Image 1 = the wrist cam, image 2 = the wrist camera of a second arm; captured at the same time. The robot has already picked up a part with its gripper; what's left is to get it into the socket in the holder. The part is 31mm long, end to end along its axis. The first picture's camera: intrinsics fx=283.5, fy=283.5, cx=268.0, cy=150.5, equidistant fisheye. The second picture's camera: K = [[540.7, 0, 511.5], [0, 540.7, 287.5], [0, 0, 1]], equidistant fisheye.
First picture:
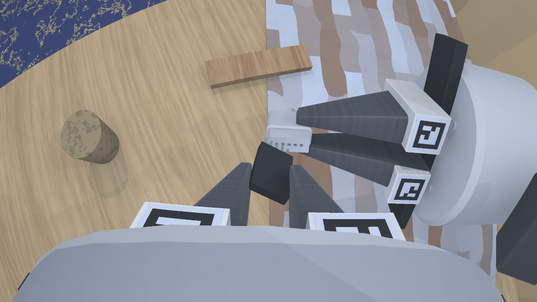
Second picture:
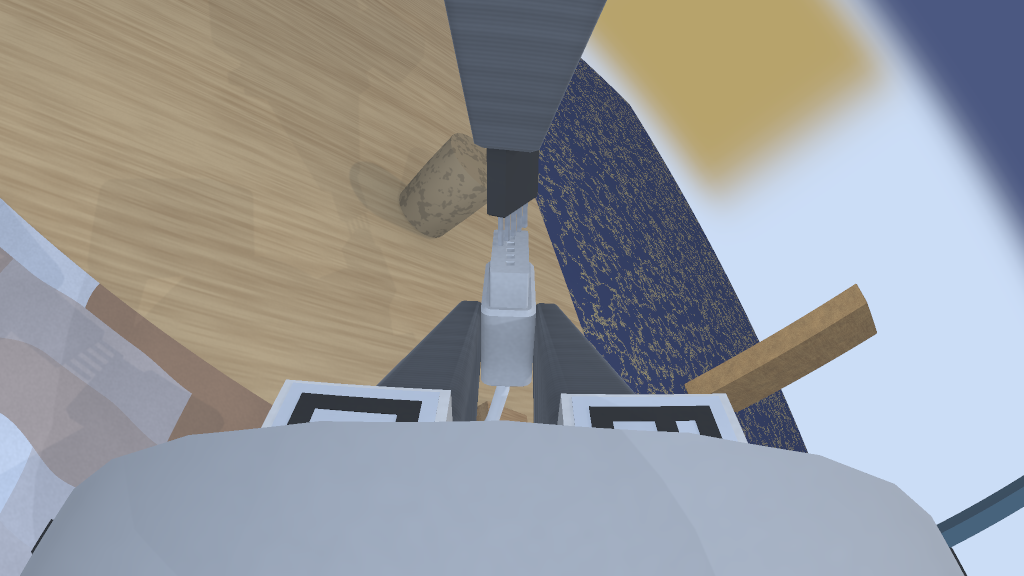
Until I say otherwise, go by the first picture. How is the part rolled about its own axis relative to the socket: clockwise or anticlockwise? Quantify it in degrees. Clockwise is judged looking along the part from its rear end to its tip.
Clockwise, 25 degrees
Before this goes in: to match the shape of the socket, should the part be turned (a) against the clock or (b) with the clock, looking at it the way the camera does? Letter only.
a
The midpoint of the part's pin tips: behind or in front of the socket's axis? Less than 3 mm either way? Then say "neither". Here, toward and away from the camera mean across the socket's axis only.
neither
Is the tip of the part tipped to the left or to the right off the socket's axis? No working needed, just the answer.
Right
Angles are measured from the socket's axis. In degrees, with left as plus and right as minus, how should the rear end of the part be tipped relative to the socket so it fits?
-4°
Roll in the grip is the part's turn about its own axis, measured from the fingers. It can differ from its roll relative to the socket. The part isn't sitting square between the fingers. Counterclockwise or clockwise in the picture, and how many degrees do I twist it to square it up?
Counterclockwise, 25°
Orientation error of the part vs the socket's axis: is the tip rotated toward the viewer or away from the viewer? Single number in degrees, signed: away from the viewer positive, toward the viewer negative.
-1
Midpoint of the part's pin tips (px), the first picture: (277, 143)
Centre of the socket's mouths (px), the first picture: (289, 144)
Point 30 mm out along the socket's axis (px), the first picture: (289, 192)
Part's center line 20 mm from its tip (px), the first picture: (271, 173)
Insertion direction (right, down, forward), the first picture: [0.06, -0.53, 0.84]
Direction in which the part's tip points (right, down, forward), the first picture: [0.12, -0.54, 0.83]
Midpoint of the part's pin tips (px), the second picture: (513, 235)
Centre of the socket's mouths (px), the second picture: (510, 249)
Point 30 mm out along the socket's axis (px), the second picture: (516, 80)
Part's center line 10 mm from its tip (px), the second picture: (513, 183)
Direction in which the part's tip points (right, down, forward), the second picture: [-0.01, 0.89, 0.46]
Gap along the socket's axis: 0.5 mm
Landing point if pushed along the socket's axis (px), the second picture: (513, 238)
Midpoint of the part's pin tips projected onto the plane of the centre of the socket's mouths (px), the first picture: (277, 143)
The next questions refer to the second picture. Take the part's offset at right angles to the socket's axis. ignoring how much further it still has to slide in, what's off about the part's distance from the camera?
it's too far
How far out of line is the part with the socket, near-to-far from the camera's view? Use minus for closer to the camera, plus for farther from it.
+4.9 mm
